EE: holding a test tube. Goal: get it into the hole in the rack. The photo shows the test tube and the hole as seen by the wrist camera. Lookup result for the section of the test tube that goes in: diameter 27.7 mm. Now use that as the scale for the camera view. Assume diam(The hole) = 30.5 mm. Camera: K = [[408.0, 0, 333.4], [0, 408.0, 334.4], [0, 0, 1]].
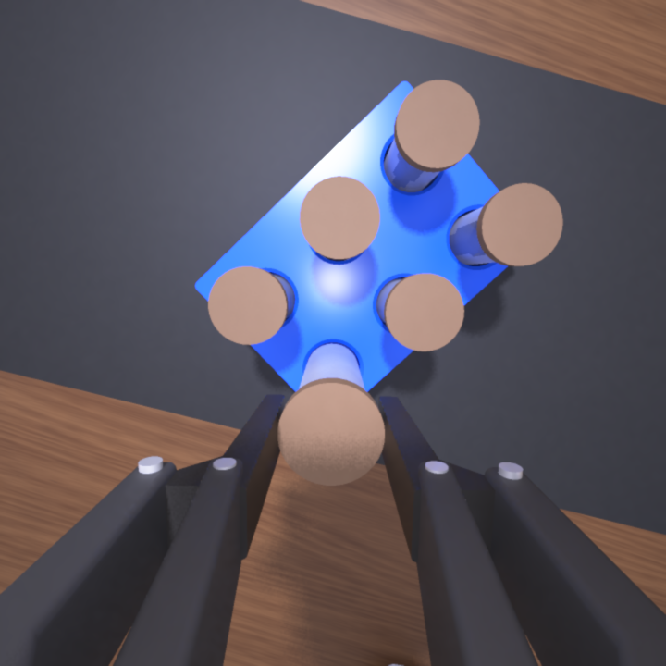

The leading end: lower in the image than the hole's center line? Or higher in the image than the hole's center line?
Higher
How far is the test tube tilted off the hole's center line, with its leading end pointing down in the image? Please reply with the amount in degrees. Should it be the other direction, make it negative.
0
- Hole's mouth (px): (333, 369)
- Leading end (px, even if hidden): (332, 369)
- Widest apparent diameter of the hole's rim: 54 px
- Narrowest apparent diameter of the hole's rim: 53 px
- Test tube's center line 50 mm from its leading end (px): (331, 395)
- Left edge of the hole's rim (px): (306, 369)
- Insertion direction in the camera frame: [0.00, -0.14, 0.99]
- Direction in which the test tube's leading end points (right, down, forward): [0.00, -0.14, 0.99]
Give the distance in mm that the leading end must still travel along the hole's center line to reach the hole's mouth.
Hard to tell from nearly end-on: probably 0 to 16 mm. A look from the side would help.
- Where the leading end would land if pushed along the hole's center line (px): (332, 364)
